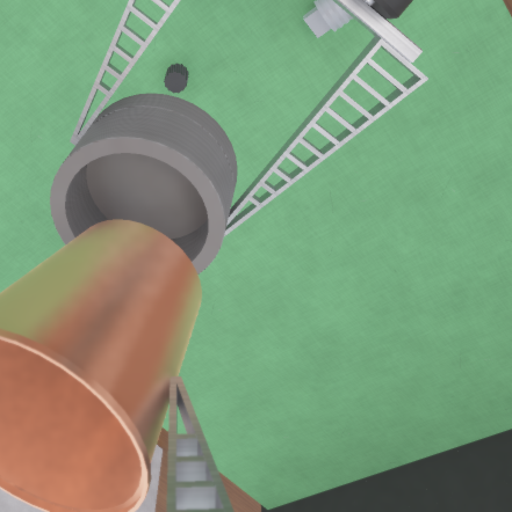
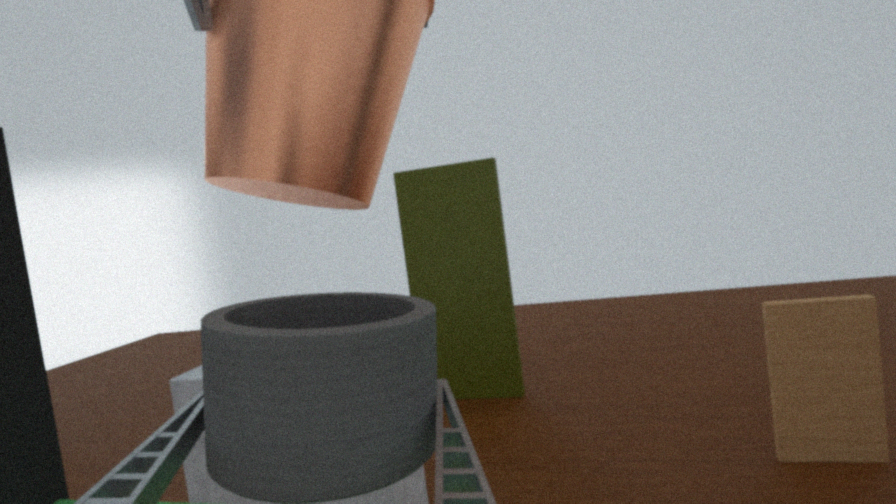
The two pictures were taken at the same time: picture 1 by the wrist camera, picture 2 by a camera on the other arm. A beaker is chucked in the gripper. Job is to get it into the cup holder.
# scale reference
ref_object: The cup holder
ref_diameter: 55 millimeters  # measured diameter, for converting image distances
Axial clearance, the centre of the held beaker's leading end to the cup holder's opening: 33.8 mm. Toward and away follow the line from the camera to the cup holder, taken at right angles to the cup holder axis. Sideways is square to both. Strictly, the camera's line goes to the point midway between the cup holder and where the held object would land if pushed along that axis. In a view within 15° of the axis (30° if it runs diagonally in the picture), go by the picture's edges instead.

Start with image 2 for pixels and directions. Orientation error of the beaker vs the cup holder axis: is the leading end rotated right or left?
Left
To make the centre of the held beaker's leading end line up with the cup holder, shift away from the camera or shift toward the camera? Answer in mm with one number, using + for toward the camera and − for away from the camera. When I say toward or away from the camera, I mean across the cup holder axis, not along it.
-2.8
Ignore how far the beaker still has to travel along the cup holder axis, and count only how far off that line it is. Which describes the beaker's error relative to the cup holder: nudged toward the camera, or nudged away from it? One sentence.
It's nudged toward the camera.
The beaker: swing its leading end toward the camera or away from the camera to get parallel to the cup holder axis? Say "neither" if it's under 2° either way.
Away
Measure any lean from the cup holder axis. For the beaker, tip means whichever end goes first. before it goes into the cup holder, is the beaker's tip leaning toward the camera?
yes
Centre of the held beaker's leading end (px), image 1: (136, 278)
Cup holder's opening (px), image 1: (135, 218)
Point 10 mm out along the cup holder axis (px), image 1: (129, 233)
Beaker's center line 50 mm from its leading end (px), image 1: (55, 391)
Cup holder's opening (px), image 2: (323, 308)
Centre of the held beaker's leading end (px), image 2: (290, 195)
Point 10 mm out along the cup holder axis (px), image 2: (322, 275)
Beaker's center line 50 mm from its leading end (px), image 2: (316, 27)
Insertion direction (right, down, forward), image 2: [0.02, 1.00, 0.06]
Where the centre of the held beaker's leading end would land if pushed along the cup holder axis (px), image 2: (293, 312)
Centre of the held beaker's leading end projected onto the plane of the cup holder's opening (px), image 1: (159, 221)
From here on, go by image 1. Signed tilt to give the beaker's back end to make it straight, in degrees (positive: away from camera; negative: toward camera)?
-5°
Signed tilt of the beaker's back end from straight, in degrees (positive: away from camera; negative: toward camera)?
+5°
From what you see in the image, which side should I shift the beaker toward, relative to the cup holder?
The left
